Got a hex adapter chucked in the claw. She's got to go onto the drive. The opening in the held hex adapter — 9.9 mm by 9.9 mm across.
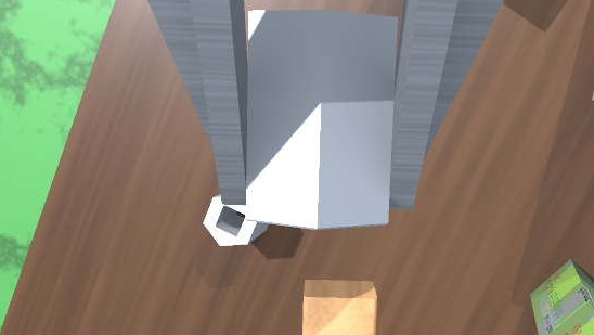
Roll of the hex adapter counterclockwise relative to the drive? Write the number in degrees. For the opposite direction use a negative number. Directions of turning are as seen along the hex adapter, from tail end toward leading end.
0
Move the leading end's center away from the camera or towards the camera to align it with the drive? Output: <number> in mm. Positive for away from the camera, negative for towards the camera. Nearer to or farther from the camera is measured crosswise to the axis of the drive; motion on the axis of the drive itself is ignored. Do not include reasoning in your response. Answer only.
-12.4
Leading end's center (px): (317, 216)
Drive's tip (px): (339, 288)
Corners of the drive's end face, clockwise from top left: (304, 279), (373, 281), (377, 298), (303, 297)
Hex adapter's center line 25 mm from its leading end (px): (322, 42)
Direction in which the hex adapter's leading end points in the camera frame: [-0.04, 0.98, 0.17]
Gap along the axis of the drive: 7.6 mm
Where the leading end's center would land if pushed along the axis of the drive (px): (315, 267)
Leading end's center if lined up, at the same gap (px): (341, 232)
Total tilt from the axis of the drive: 0°
